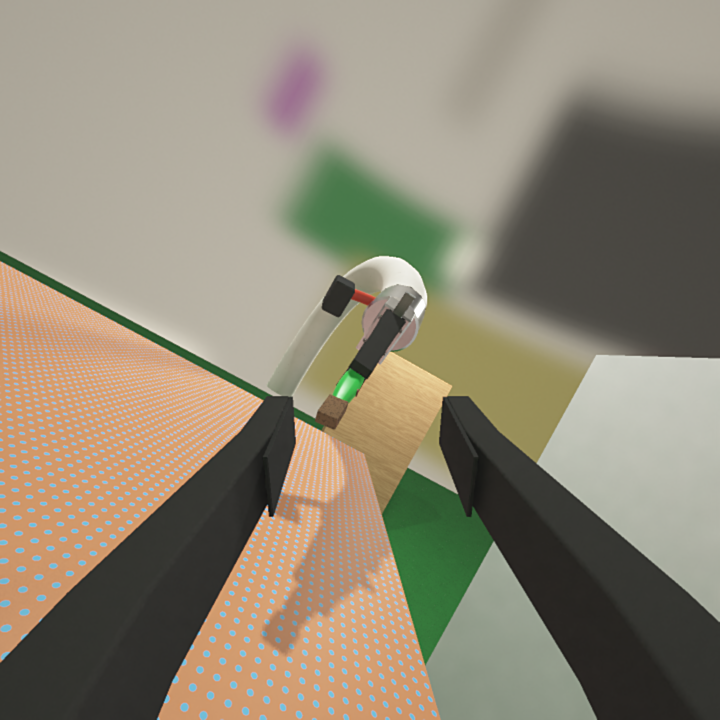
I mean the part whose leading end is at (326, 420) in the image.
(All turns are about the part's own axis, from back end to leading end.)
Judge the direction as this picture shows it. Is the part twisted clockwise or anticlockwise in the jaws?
Anticlockwise

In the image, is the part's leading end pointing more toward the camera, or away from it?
Toward

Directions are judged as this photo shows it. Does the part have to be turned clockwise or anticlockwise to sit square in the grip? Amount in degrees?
14° clockwise

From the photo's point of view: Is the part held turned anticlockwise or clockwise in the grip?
Anticlockwise
